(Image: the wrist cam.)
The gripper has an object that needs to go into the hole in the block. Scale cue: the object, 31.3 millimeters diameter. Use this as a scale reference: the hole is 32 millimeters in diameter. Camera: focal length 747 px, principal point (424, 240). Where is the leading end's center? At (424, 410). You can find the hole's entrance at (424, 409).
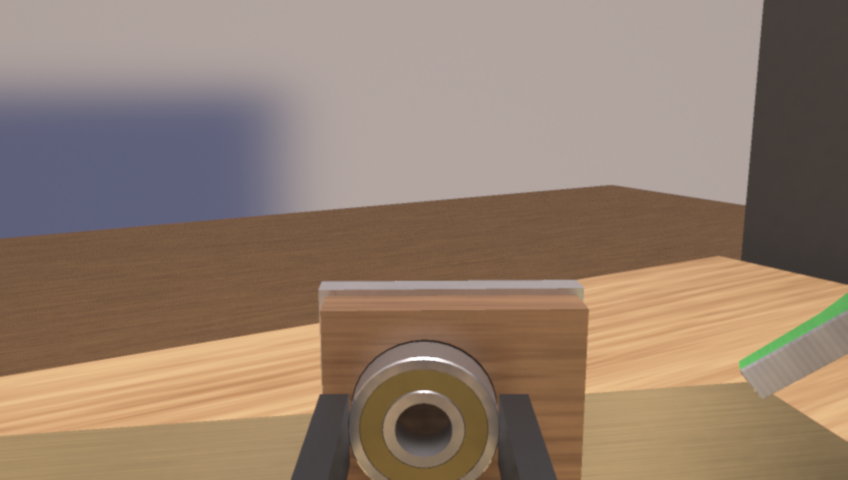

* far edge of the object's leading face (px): (428, 476)
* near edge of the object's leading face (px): (420, 342)
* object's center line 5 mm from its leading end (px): (424, 420)
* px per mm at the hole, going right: 4.6
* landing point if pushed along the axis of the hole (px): (424, 408)
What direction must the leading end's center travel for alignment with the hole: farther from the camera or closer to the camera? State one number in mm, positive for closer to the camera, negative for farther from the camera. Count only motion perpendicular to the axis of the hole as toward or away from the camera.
-0.1
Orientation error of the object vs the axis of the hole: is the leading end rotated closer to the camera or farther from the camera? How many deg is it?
0°
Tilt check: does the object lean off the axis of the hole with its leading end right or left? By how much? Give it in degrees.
2° right
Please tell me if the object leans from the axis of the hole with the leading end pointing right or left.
right
